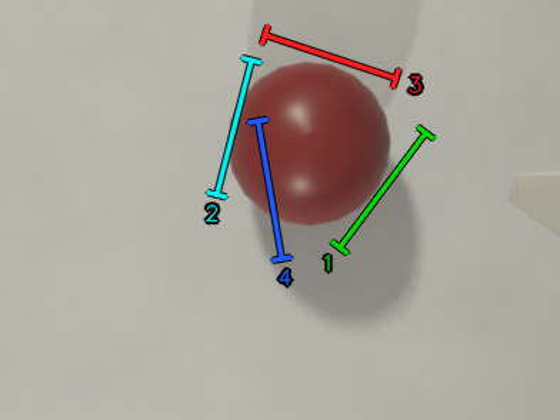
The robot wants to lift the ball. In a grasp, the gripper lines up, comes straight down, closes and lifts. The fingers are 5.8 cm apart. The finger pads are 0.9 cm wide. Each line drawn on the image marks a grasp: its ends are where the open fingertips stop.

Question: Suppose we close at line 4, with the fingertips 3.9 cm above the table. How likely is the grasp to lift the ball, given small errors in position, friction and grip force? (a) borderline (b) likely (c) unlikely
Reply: c
